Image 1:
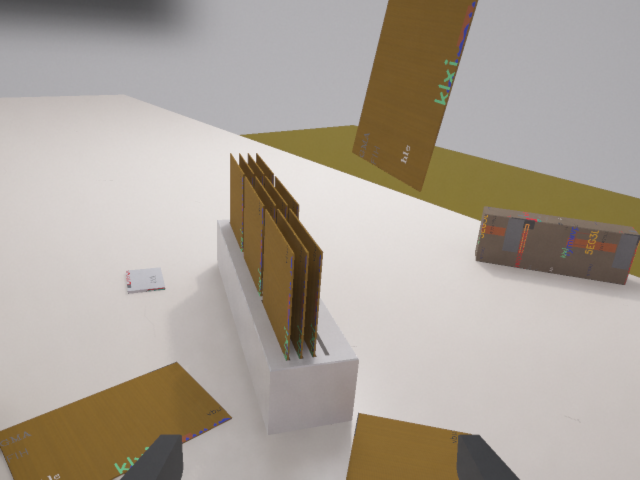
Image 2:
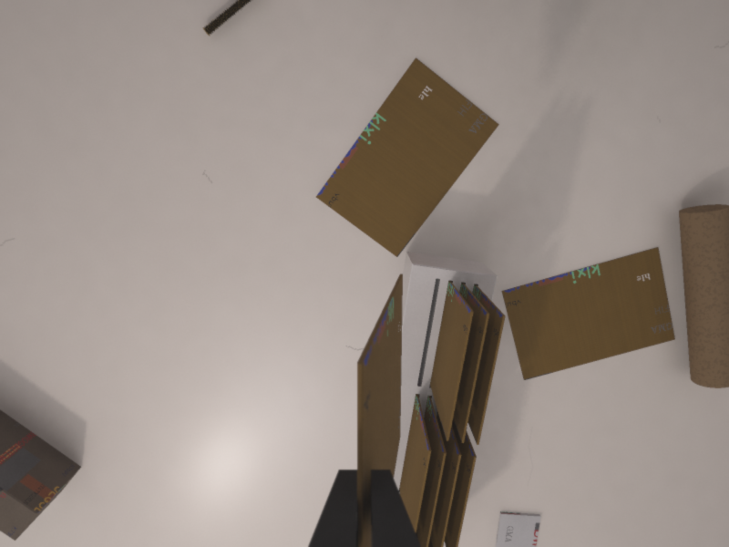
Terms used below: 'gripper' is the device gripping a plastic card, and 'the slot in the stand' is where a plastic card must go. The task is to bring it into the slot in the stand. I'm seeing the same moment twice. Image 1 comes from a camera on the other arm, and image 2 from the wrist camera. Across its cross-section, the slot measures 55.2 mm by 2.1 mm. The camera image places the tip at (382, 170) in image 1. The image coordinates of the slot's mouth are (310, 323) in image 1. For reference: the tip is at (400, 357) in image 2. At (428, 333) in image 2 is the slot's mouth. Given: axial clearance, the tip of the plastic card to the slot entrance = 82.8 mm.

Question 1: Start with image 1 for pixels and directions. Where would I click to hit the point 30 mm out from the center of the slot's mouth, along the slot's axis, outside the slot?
(314, 269)
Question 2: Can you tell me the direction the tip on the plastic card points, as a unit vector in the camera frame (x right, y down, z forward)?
[-0.21, 0.91, 0.36]
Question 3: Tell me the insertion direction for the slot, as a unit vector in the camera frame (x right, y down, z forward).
[-0.07, 0.92, 0.38]
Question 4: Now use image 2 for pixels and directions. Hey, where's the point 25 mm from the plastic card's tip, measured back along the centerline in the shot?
(393, 385)
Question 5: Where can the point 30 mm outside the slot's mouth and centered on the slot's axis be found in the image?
(436, 355)
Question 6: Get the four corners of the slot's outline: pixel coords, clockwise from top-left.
(435, 278), (440, 279), (421, 386), (417, 385)
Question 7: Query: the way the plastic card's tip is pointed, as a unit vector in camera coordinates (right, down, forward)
[0.14, -0.15, 0.98]
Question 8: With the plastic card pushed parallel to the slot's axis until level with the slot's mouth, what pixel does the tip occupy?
(389, 294)
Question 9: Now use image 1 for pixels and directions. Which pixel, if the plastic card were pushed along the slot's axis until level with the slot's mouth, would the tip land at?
(363, 336)
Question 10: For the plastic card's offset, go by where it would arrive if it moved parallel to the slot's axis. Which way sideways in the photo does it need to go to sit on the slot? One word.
left
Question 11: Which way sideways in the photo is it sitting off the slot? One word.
right
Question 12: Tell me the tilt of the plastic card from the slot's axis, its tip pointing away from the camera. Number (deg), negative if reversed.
-2
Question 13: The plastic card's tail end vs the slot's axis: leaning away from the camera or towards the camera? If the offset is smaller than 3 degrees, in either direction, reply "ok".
ok
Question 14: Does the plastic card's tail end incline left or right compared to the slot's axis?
right
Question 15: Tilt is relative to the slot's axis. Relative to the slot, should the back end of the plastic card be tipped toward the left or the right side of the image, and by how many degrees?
Toward the left side, 8 degrees
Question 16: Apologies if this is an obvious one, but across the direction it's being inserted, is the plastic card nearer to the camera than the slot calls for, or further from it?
nearer
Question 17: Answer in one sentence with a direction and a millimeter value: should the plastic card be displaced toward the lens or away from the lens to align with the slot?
It should be displaced 7.2 mm away from the lens.
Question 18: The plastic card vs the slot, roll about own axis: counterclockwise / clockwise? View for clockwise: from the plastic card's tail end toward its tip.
counterclockwise
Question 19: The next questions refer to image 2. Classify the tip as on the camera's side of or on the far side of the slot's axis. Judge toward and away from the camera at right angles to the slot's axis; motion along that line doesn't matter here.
camera's side
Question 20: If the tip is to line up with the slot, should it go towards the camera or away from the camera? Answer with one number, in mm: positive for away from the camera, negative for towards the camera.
24.2
